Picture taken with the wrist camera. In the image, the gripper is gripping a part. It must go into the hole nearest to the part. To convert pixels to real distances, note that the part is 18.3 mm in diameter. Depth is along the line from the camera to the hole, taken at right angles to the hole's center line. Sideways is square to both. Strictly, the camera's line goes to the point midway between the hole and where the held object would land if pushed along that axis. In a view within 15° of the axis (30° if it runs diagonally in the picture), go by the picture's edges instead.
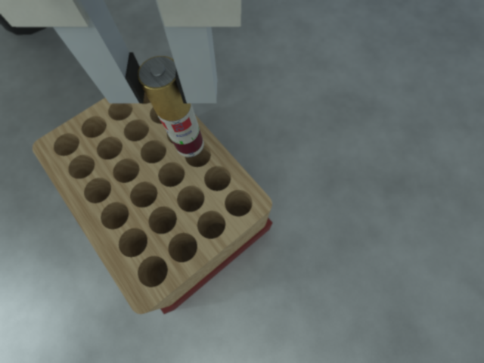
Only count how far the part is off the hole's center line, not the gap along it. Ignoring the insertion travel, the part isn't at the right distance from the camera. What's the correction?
Move it farther from the camera.
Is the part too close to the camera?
Yes.
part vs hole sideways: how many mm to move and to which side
2 mm, right
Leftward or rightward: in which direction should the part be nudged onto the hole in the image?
Rightward
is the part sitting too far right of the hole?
no
